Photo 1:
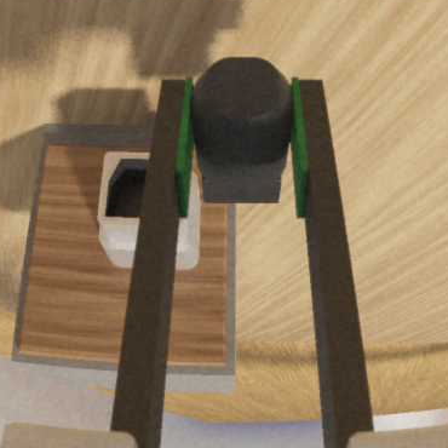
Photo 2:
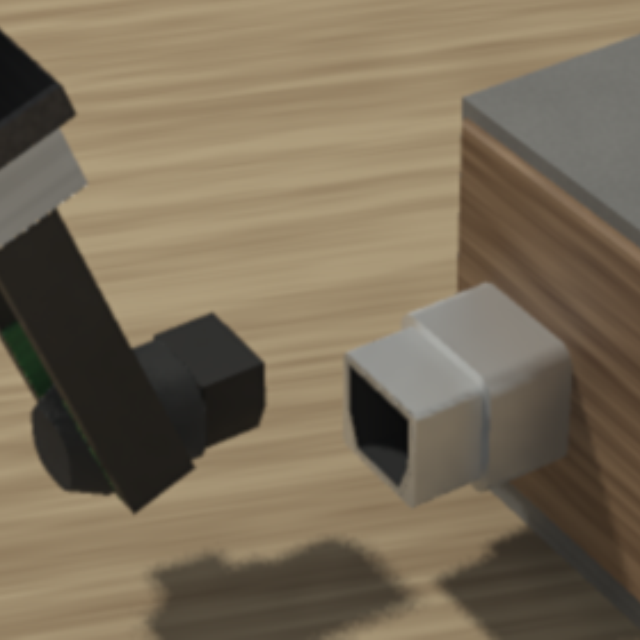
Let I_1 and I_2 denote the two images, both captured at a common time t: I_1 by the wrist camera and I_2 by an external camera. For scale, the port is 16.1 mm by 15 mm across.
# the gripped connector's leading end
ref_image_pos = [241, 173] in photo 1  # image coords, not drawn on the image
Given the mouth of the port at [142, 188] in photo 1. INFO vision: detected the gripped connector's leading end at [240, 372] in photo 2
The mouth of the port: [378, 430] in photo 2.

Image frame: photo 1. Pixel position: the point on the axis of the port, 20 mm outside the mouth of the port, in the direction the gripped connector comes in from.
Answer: [129, 148]
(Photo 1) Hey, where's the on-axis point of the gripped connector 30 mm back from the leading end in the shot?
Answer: [242, 97]
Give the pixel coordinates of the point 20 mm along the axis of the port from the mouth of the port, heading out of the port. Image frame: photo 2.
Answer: [267, 476]
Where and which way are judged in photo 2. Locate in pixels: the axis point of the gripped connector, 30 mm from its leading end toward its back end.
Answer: [72, 440]
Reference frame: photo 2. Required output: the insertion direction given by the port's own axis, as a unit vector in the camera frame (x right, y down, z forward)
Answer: [0.86, -0.29, 0.42]
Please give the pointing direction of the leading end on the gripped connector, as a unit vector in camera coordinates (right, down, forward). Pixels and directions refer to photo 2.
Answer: [0.86, -0.30, 0.41]
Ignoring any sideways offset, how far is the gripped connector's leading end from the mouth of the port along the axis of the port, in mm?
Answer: 10.7 mm
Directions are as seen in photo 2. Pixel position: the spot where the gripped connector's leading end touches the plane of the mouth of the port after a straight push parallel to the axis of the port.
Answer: [298, 349]
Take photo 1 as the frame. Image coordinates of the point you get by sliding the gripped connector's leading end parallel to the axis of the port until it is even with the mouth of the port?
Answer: [241, 192]
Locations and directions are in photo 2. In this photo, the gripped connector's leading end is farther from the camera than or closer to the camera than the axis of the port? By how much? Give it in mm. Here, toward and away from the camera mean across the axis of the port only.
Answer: farther, 15.8 mm
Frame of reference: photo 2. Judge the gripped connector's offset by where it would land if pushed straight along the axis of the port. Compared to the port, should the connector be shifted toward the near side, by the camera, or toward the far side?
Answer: Toward the near side, 15.8 mm.
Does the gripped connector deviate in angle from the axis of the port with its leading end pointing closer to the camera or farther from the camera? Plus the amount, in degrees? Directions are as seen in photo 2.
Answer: closer, 1 degree
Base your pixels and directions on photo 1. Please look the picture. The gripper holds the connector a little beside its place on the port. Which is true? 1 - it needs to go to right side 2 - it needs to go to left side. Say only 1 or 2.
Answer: 2
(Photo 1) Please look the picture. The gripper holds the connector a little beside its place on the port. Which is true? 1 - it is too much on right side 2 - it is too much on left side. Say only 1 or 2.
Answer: 1
